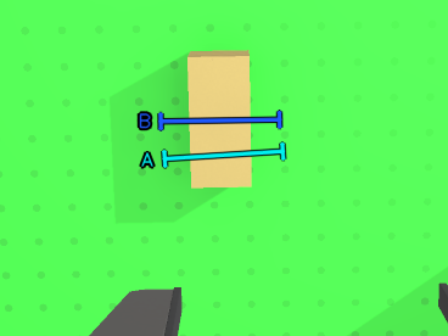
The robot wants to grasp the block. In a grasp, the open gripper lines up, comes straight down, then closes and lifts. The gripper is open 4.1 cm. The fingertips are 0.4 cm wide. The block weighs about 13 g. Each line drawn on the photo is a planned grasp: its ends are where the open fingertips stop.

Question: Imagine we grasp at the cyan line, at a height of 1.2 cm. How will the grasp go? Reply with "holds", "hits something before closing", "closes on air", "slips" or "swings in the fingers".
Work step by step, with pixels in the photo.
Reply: Open fingertips: (164, 158) and (282, 151)
Way in: clear.
The fingers overlap it by 0.4 cm from their tips.
Width at the pads: 2.0 cm
Once gripped, the pads press on it head-on.
Weight: about 13 g
Center of mass: (220, 118), 1.2 cm horizontally from the middle of where it's gripped
The pads can hold that.
Answer: holds
